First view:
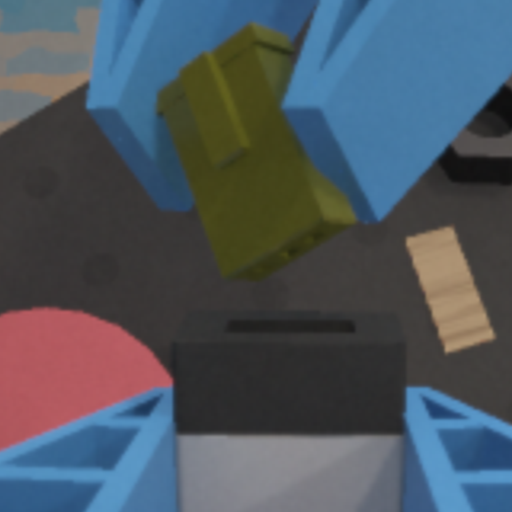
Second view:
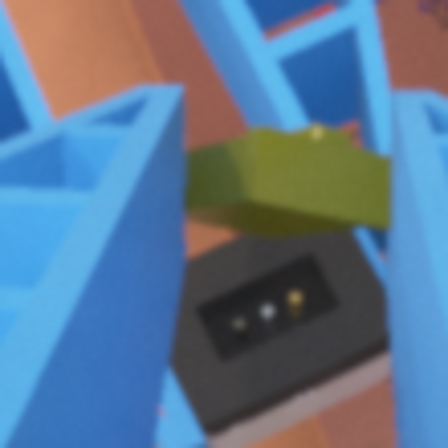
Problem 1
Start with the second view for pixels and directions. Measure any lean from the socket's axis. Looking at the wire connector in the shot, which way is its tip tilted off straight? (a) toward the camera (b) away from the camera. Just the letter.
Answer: b

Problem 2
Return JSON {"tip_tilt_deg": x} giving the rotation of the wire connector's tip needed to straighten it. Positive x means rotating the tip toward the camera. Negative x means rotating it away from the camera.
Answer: {"tip_tilt_deg": 18}

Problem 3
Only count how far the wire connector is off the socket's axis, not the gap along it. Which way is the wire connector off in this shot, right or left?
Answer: It's off to the left.

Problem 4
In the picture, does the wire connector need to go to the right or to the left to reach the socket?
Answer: It needs to go to the right.

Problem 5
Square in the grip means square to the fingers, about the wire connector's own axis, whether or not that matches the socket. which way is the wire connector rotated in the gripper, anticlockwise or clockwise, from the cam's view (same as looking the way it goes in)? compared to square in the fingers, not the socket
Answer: clockwise

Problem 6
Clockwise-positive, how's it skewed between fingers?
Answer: +6°

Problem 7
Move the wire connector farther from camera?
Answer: No

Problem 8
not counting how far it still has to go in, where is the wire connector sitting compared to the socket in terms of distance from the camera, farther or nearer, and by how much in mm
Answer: farther, 9 mm

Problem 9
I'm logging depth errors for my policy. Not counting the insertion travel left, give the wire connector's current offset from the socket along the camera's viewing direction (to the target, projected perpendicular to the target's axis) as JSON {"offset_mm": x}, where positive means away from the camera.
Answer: {"offset_mm": 9}

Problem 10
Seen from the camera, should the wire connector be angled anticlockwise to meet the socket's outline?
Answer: Yes

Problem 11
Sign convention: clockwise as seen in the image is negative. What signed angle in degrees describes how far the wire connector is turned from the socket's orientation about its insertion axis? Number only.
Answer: -31

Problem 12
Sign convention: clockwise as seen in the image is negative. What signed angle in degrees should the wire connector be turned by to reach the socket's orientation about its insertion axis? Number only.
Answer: 31

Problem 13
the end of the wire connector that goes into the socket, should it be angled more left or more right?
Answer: right

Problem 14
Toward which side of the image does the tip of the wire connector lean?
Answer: Left
